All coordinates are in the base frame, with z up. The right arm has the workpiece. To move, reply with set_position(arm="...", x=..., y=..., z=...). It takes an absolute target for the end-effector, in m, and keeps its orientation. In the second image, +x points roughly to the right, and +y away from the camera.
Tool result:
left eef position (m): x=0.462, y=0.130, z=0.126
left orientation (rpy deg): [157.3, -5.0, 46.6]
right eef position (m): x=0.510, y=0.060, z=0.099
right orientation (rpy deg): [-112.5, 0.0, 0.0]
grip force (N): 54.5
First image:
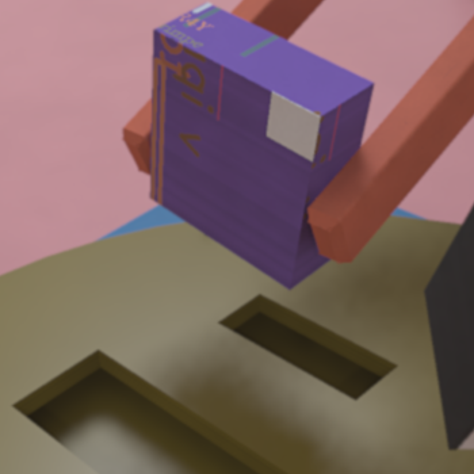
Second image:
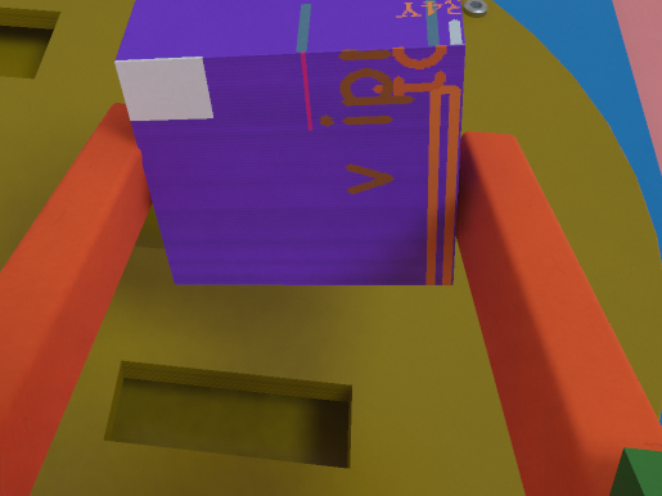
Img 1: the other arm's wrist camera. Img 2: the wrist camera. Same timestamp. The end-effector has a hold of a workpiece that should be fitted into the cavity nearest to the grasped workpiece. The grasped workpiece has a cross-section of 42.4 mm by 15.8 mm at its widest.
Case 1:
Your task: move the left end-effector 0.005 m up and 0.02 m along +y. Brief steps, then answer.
Now at x=0.462, y=0.130, z=0.126
Move by x=0.000, y=0.020, z=0.005
x: 0.462 + 0.000 = 0.462
y: 0.130 + 0.020 = 0.150
z: 0.126 + 0.005 = 0.131
=> set_position(arm="left", x=0.462, y=0.150, z=0.131)
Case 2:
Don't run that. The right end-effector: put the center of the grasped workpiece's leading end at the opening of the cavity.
set_position(arm="right", x=0.498, y=0.049, z=0.064)
